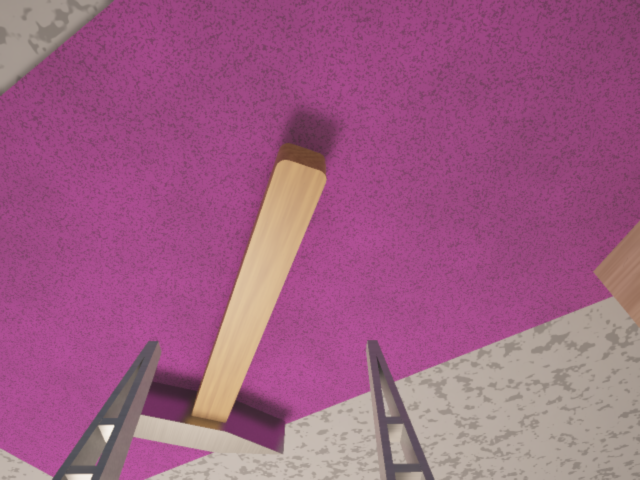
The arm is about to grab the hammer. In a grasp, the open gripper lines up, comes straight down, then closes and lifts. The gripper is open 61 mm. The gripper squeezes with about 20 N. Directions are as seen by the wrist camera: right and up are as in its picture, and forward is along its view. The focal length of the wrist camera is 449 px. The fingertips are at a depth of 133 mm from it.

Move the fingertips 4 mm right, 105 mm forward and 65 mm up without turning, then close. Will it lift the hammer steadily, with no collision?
No.

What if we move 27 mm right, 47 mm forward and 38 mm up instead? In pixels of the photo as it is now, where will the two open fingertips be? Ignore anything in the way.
(269, 223) and (421, 223)

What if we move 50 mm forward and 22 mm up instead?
(203, 262) and (353, 262)

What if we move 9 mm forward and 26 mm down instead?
(170, 422) and (363, 421)

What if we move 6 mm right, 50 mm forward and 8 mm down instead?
(218, 336) and (368, 335)
